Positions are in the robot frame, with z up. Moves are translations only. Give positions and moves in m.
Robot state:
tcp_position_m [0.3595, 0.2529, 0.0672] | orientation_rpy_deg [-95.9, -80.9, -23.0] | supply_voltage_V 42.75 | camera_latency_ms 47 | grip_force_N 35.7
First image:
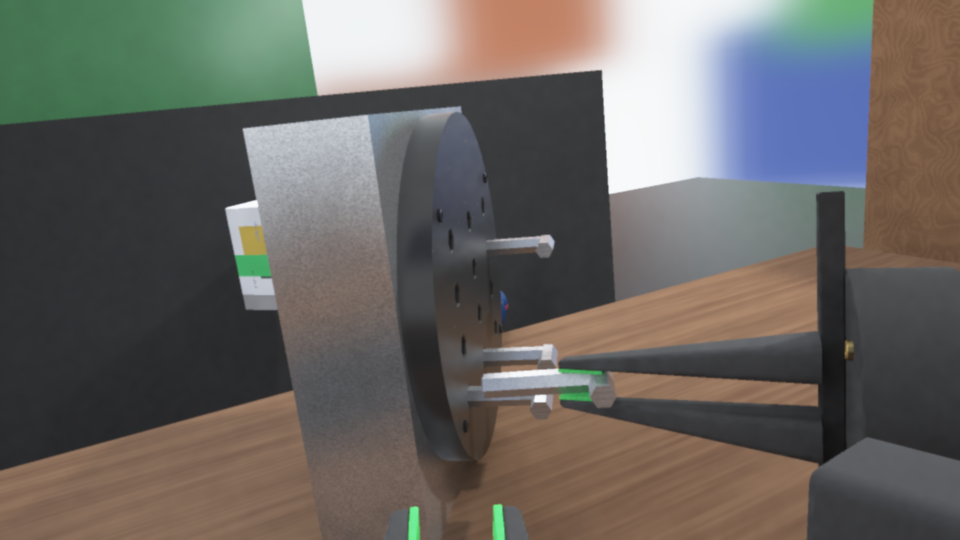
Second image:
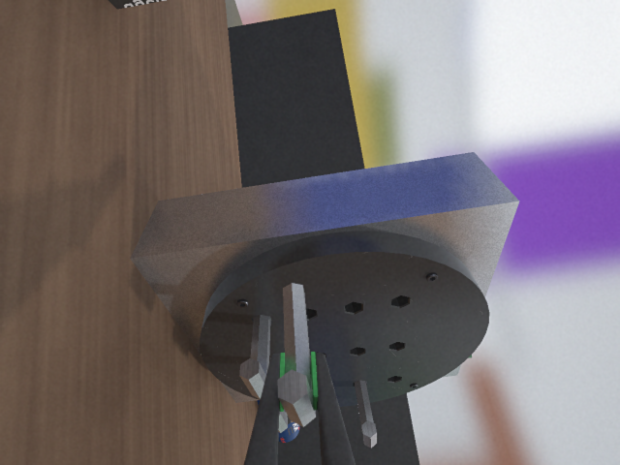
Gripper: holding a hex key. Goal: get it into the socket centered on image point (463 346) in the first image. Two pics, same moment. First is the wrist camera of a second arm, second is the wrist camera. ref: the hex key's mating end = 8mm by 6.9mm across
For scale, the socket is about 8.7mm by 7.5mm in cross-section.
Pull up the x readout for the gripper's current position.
0.3595
